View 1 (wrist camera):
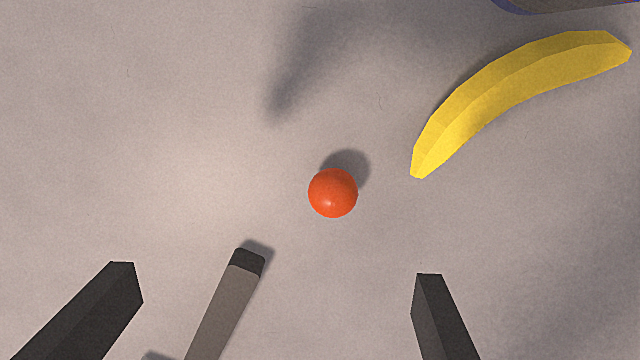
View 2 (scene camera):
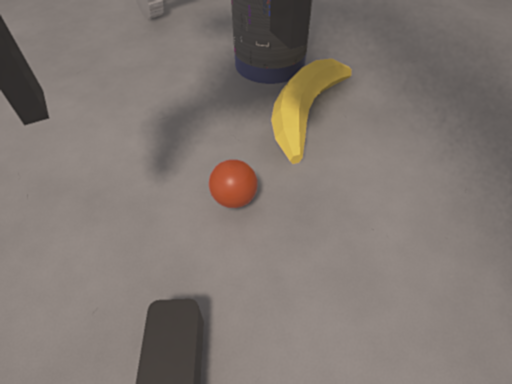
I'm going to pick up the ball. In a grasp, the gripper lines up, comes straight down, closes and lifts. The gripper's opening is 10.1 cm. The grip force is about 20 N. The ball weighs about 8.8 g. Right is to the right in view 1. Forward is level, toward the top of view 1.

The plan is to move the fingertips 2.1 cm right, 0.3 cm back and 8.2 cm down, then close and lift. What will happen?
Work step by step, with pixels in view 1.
Open fingertips: [249, 195] and [418, 200]
Their height above the table: 1.8 cm
Way in: clear.
The fingers overlap it by 1.3 cm from their tips.
Width at the pads: 2.9 cm
Once gripped, the pads press on it about 10° from head-on.
Weight: about 8.8 g
Center of mass: [332, 192], 0.2 cm horizontally from the middle of where it's gripped
The pads can hold that.
Answer: It's held firmly, and lifts cleanly.

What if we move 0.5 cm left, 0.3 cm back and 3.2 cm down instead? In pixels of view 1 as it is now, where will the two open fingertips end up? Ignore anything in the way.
[169, 239] and [386, 247]

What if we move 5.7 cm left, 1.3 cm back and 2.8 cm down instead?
[58, 260] and [271, 269]

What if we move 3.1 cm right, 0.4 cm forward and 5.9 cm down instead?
[256, 202] and [449, 208]

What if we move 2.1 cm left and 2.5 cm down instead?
[124, 242] and [350, 251]

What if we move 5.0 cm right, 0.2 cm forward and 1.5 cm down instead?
[278, 257] and [531, 266]

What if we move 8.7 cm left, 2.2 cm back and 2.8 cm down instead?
[6, 274] and [211, 282]

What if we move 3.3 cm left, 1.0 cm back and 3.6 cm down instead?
[119, 247] and [325, 254]
